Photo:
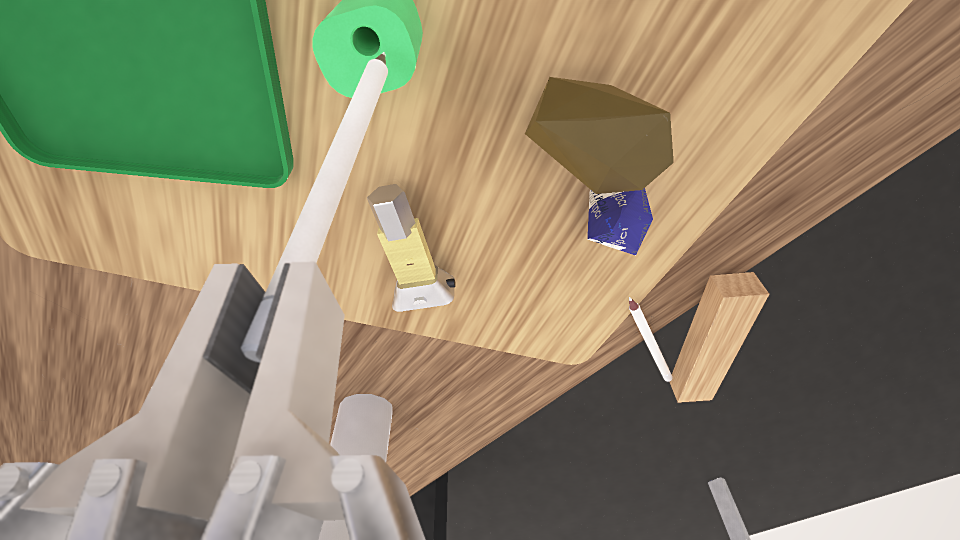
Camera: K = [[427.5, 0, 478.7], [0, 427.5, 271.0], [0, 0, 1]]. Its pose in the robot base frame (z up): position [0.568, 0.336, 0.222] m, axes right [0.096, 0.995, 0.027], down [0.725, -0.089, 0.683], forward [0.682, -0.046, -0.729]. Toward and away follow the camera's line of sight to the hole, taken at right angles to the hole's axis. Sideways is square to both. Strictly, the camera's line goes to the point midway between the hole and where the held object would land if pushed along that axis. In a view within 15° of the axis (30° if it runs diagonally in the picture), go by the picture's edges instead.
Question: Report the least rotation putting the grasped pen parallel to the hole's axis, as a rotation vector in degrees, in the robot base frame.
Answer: [-6, -9, 0]
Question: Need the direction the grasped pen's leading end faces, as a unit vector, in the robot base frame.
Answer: [-0.16, 0.11, -0.98]
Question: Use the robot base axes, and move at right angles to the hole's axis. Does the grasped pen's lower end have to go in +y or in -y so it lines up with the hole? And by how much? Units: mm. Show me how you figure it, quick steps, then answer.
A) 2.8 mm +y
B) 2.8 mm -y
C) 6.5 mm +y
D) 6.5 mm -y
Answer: Move right ≈ -7.5 mm, along [0.65, 0.76, 0.00]
Move away from the camera ≈ 1.3 mm, along [0.76, -0.65, 0.00]
y: -7.5 × 0.76 + 1.3 × -0.65 = -6.5 mm
Answer: D
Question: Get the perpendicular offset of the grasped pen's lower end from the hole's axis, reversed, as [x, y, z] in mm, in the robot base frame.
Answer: [-3.9, -6.5, 0.0]
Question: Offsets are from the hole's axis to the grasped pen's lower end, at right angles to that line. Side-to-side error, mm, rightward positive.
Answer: 7.5 mm
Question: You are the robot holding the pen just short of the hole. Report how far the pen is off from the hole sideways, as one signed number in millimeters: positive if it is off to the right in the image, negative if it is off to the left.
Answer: +7.5 mm
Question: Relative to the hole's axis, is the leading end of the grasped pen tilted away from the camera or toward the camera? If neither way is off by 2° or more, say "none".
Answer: Toward
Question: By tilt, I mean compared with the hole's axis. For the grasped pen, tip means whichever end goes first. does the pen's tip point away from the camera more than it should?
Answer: no
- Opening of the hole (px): (365, 42)
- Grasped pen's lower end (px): (384, 53)
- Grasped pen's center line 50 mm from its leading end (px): (352, 130)
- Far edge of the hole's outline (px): (360, 54)
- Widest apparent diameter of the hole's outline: 31 px
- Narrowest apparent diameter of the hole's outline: 26 px
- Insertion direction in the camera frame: [-0.03, -0.68, 0.73]
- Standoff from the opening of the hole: 2.4 mm
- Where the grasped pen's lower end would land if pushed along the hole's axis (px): (385, 51)
